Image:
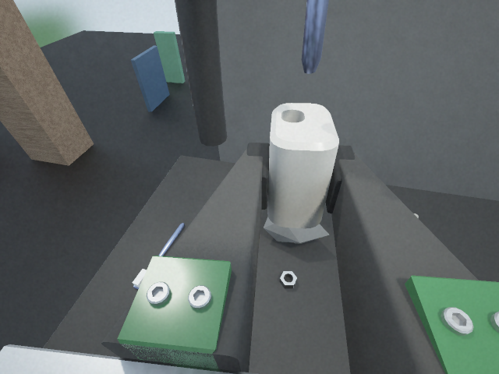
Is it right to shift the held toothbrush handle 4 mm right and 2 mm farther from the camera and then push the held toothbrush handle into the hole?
No. That move goes the wrong way. Tilt the held toothbrush handle's back end 3 degrees closer to the camera, pivoting on its leading end. Twist it 29 degrees counterclockwise, as seen from its back end. Move the held toothbrush handle 4 mm left and 2 mm farther from the camera. Then guide it straight in.

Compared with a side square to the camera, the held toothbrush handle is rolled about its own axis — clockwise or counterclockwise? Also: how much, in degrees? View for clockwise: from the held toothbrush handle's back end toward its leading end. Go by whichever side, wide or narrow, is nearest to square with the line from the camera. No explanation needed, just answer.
clockwise, 23 degrees
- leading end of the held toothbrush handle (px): (309, 72)
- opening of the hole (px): (292, 115)
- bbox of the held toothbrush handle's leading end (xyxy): [304, 70, 315, 73]
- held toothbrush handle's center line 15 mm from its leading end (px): (315, 19)
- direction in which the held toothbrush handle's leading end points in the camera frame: [0.02, 0.81, 0.59]
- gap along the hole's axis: 17 mm
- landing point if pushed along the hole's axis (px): (304, 118)
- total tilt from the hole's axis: 3 degrees
